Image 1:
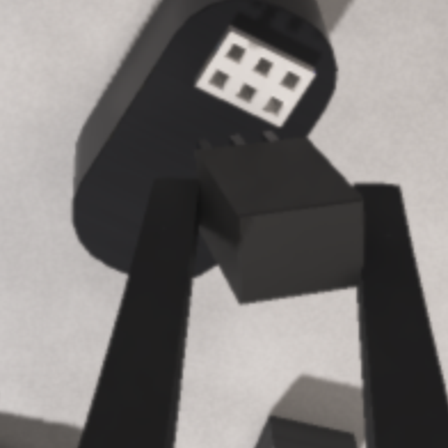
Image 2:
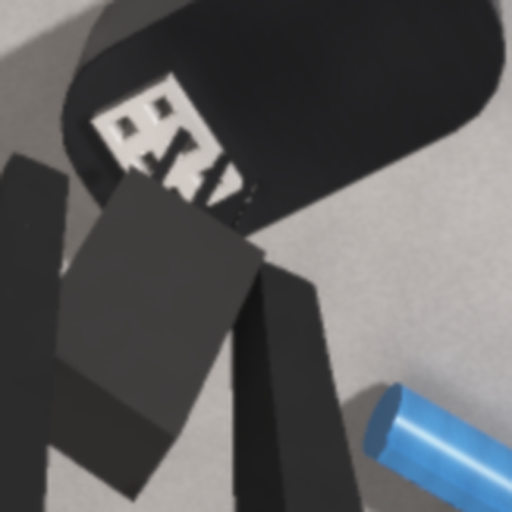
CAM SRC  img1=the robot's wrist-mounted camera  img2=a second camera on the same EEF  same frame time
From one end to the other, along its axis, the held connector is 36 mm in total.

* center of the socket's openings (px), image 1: (255, 79)
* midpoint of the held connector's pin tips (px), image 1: (234, 156)
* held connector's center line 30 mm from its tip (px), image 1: (289, 232)
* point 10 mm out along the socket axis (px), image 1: (262, 114)
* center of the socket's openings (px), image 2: (165, 154)
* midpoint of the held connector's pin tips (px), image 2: (213, 174)
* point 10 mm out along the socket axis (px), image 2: (154, 200)
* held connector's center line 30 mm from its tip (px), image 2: (106, 372)
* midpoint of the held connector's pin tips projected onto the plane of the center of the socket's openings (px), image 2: (223, 126)
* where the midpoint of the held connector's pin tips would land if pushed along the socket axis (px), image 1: (228, 118)
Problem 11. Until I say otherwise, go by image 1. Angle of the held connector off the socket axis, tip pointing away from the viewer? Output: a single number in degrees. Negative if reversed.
13
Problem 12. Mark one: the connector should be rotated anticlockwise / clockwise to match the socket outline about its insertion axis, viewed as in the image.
clockwise
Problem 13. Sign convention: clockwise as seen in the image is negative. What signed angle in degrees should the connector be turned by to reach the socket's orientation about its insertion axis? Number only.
-31
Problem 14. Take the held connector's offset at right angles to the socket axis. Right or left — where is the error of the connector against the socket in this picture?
Left
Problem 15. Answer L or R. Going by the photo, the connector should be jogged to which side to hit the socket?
R
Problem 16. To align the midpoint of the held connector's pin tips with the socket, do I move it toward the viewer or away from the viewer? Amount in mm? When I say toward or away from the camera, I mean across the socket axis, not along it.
toward, 5.8 mm
